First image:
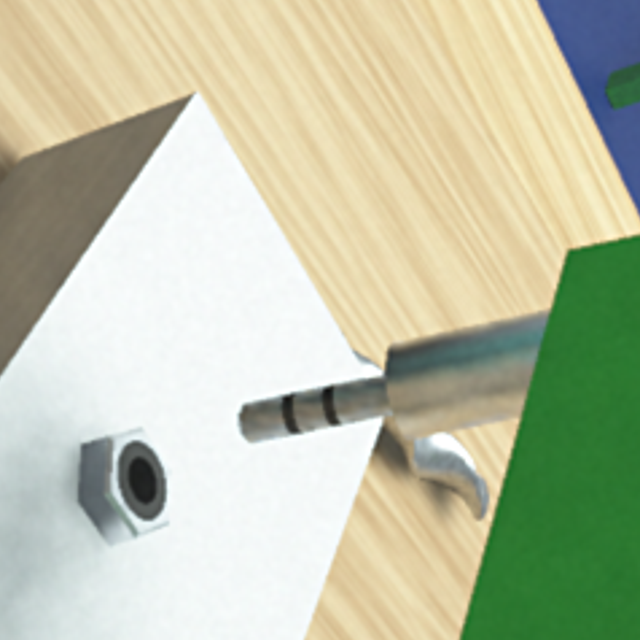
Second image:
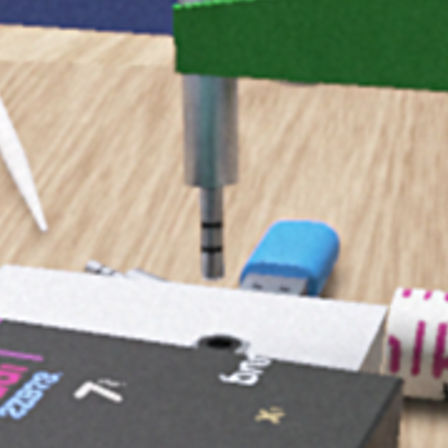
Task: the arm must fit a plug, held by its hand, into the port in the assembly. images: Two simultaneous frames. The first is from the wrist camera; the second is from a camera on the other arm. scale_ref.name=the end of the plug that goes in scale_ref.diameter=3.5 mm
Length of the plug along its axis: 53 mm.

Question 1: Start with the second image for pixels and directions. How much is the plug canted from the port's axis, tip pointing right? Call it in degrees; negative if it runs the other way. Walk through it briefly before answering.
Tip at [212, 279]
20 mm back along its center line: [210, 140]
If it were straight, that would be at [217, 145]
The difference has a component of 6.5 px left
At about 7.1 px/mm, that's 6.5 / 7.1 = 0.9 mm
Its tail end leans asin(0.9 / 20) = 3° that way, so its tip points right
Answer: 3
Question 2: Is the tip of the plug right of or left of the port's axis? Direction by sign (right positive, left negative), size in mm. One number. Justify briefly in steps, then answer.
Tip at [212, 279], port at [219, 343]
Gap along the axis ≈ 11.0 mm
Pushed straight in, it lands at [210, 348]
Its miss has a component of 8.4 px left
Scale that way ≈ 6.66 px/mm
Offset = 8.4 / 6.66 = 1.3 mm
Answer: -1.3
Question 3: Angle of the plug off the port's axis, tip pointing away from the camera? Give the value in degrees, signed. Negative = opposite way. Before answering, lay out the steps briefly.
Tip at [212, 279]
20 mm back along its center line: [210, 140]
If it were straight, that would be at [217, 145]
The difference has a component of 6.8 px away from the camera
At about 2.16 px/mm, that's 6.8 / 2.16 = 3.1 mm
Its tail end leans asin(3.1 / 20) = 9° that way, so its tip points towards the camera
Answer: -9
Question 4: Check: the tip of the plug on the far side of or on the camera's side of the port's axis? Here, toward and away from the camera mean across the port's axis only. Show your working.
The second image: tip at [212, 279], port at [219, 343]
The first image: tip at [242, 424], port at [142, 480]
Let g be the gap along the axis, d the offset away from the second image's camera, and s the offset to the right in the second image
s ≈ -1.3 mm
In the second image it looks 9.3 mm out along the axis: 0.92 g + 0.4 d = 9.3
In the first image it looks -2.1 mm across the axis (down is positive): 0.69 d + 0.72 s = -2.1
Solving: g = 10.8 mm, d = -1.7 mm
Answer: Camera's side
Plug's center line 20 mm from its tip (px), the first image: [472, 376]
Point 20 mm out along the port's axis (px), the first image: [346, 421]
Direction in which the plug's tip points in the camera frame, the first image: [-0.96, 0.22, 0.18]
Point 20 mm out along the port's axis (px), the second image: [223, 216]
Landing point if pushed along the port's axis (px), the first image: [133, 456]
